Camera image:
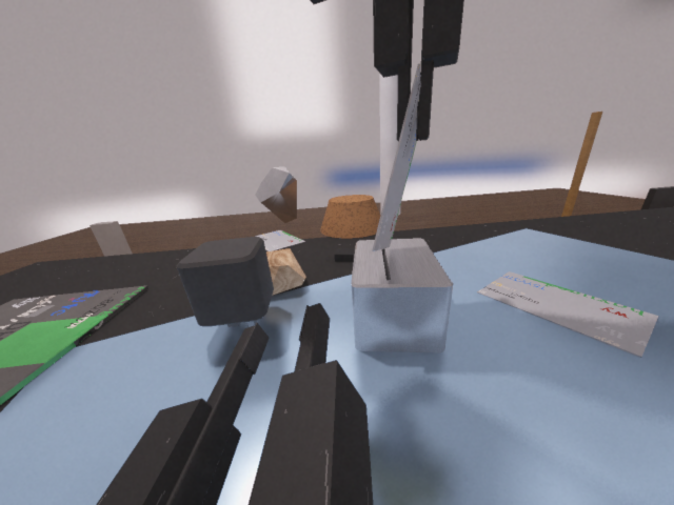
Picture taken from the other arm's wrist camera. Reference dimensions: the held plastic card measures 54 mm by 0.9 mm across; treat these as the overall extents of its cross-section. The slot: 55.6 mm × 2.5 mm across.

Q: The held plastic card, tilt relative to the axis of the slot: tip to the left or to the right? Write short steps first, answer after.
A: Tip at x=382, y=248
50 mm back along its center line: x=403, y=164
If it were straight, that would be at x=382, y=160
The difference has a component of 22.6 px to the right
At about 1.87 px/mm, that's 22.6 / 1.87 = 12.1 mm
Its tail end leans asin(12.1 / 50) = 14° that way, so its tip points to the left
Final answer: Left
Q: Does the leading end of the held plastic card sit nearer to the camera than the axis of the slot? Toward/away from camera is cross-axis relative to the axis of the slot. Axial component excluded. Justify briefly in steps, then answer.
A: Tip at x=382, y=248, slot at x=385, y=259
Gap along the axis ≈ 10.2 mm
Pushed straight in, it lands at x=382, y=264
Its miss has a component of 4.7 px nearer to the camera
Scale that way ≈ 0.65 px/mm
Offset = 4.7 / 0.65 = 7.2 mm
Final answer: Yes
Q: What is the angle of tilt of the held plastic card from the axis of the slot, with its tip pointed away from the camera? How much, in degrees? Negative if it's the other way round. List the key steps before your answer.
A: If it were straight, the held plastic card would be seen about 69° from end-on
It's seen about 85° from end-on
Its tail end leans 85 - 69 = 16° further from the camera, so its tip points nearer to the camera
Final answer: -16
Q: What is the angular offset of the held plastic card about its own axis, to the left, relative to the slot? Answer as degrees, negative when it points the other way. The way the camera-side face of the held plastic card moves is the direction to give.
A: 16
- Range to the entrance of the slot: 15.8 cm
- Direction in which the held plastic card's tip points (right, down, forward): [-0.22, 0.96, 0.16]
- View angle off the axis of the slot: 66 deg
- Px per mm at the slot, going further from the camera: 0.6
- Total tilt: 21 deg
